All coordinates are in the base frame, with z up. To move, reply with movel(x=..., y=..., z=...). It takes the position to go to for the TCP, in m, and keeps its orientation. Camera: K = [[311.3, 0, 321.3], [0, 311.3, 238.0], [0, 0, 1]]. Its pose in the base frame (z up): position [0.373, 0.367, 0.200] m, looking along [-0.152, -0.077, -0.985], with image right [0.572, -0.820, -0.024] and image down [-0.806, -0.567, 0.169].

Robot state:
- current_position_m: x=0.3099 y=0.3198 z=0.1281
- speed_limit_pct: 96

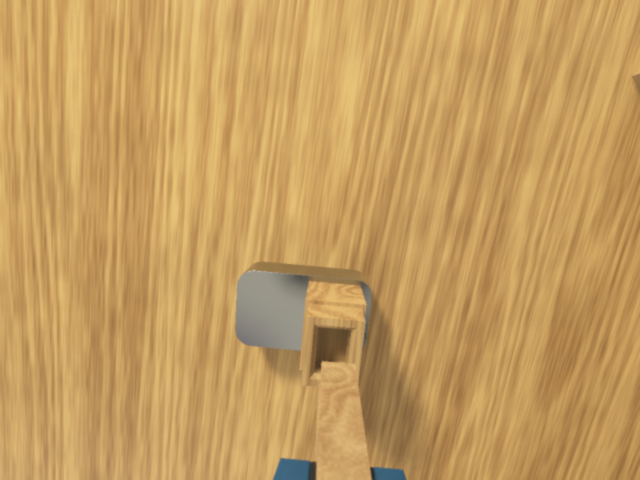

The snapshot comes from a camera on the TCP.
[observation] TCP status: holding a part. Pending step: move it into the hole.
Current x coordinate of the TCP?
0.3099 m

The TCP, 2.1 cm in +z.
movel(x=0.3099, y=0.3198, z=0.1491)
